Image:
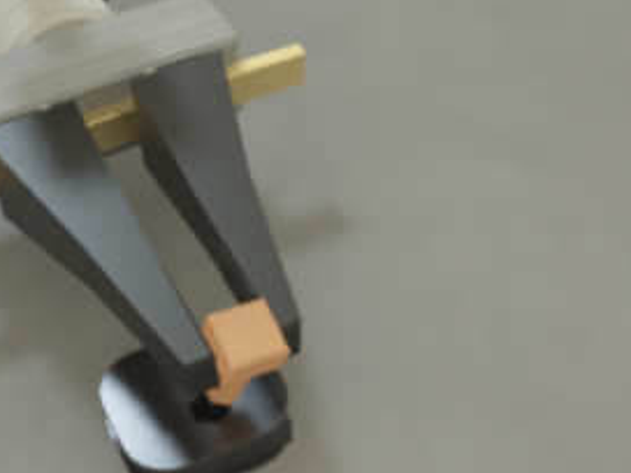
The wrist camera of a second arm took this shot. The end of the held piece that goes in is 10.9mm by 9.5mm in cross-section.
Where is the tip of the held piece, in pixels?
(223, 387)
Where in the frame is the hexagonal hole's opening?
(210, 406)
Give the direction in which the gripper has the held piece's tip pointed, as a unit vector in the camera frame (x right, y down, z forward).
[-0.25, 0.38, 0.89]
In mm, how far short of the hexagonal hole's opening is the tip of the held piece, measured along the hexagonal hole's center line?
8.6 mm
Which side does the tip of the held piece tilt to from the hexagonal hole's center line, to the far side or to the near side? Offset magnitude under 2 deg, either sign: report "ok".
Far side
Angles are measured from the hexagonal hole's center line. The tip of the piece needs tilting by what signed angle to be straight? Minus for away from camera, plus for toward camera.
+13°
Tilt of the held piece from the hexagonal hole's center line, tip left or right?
Left
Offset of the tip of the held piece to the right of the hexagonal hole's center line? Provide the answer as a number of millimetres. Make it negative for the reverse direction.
4.1
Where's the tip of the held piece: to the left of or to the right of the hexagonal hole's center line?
Right
